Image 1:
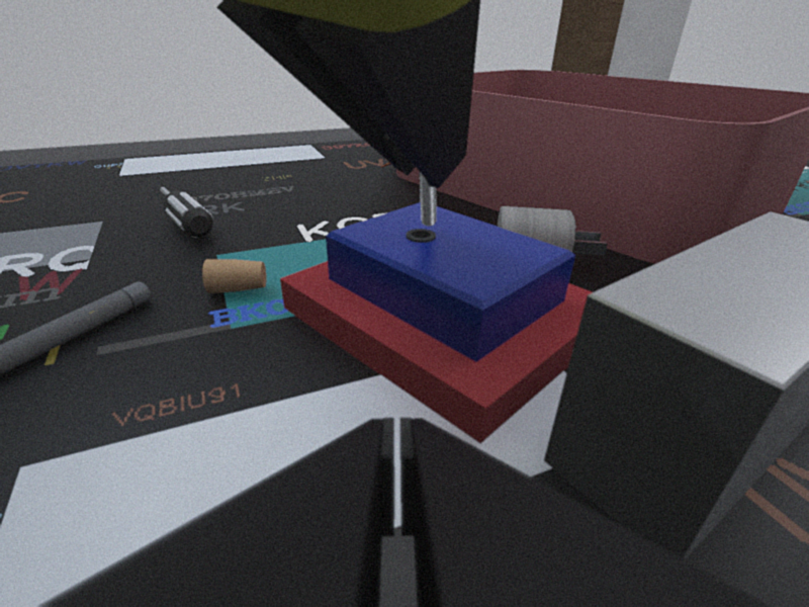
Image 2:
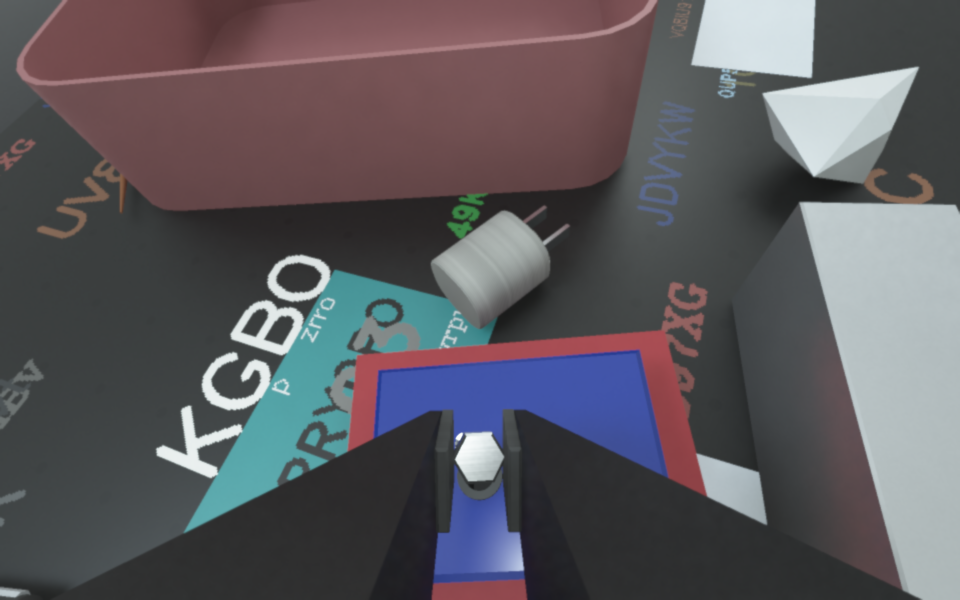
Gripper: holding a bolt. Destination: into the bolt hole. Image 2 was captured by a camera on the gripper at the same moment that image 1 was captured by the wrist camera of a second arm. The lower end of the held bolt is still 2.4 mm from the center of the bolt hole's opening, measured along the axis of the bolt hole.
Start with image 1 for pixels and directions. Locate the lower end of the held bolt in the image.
[428, 221]

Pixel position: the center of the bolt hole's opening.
[420, 234]

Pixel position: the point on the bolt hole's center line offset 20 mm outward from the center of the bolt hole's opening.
[423, 181]

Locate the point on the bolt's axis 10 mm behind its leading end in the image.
[428, 201]

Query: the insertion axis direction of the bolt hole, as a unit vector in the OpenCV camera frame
[-0.01, 0.85, 0.53]

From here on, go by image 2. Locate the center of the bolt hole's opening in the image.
[479, 475]

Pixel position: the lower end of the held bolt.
[466, 444]

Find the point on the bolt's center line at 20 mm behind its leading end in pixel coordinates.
[473, 451]

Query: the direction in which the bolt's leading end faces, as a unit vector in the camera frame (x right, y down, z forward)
[-0.11, 0.21, 0.97]

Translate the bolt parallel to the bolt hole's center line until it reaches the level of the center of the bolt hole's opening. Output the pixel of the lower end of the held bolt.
[467, 446]

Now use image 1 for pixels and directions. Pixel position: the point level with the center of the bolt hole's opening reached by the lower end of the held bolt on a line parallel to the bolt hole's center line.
[428, 227]

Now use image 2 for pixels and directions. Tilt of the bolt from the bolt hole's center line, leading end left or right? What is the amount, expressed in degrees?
12.2° left

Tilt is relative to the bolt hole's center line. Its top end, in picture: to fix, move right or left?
left

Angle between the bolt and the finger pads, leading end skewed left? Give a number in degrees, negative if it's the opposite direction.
6.1

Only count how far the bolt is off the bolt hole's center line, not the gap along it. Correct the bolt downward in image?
Yes

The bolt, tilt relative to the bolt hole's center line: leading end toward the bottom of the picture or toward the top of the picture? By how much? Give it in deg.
17.7° up

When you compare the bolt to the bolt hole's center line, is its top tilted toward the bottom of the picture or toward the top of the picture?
Down
